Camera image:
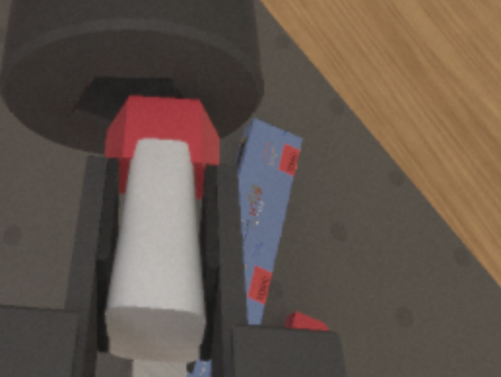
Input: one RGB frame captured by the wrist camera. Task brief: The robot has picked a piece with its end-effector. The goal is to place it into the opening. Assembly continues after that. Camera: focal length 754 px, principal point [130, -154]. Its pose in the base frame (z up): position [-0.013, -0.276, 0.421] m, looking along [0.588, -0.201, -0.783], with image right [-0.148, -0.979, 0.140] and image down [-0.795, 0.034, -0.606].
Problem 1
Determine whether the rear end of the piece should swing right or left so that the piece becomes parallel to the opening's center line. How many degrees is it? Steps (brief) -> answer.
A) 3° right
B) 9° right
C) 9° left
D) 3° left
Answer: Tip at [163, 120]
30 mm back along its center line: [155, 303]
If it were straight, that would be at [166, 303]
The difference has a component of 10.6 px left
At about 6.4 px/mm, that's 10.6 / 6.4 = 1.7 mm
Its rear end leans asin(1.7 / 30) = 3° that way, so its tip points right
Answer: A
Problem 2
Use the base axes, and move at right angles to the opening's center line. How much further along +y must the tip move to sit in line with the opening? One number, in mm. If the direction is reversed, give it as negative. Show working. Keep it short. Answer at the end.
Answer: Move right ≈ -6.0 mm, along [-0.16, -0.97, 0.16]
Move to the far side ≈ 0.3 mm, along [-0.18, -0.13, -0.98]
y: -6.0 × -0.97 + 0.3 × -0.13 = 5.8 mm
Answer: 5.8
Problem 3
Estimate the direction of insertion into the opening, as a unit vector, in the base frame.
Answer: [0.97, -0.19, -0.15]
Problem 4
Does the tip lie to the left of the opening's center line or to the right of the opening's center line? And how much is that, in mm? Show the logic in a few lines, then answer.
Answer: Tip at [163, 120], opening at [131, 105]
Gap along the axis ≈ 3.2 mm
Pushed straight in, it lands at [163, 104]
Its miss has a component of 31.6 px right
Scale that way ≈ 5.3 px/mm
Offset = 31.6 / 5.3 = 6.0 mm
Answer: Right, 6.0 mm
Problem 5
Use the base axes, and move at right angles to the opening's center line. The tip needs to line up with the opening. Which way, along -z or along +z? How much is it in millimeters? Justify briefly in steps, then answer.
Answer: Move right ≈ -6.0 mm, along [-0.16, -0.97, 0.16]
Move to the far side ≈ 0.3 mm, along [-0.18, -0.13, -0.98]
z: -6.0 × 0.16 + 0.3 × -0.98 = -1.3 mm
Answer: -z, 1.3 mm
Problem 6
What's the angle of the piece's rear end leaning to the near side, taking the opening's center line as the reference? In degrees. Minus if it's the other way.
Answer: 0
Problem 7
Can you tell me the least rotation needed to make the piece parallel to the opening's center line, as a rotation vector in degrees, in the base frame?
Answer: [1, 1, 3]
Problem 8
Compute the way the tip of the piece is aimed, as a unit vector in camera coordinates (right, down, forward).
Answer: [0.07, -0.69, 0.72]
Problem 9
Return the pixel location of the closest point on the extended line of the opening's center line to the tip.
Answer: [131, 121]
